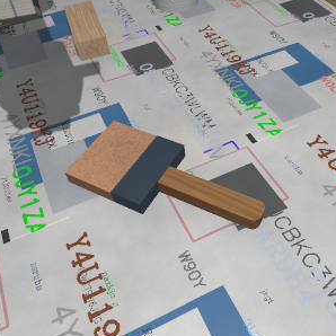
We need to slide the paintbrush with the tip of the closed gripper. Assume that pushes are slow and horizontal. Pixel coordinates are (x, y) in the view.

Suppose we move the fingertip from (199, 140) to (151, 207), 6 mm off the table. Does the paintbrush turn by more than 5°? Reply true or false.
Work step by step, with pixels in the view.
In the view, it goes mostly down.
The center of mass is at (151, 173).
The push's line passes right of the center of mass.
Pushing down, right of the center of mass, turns it clockwise.
Answer: true
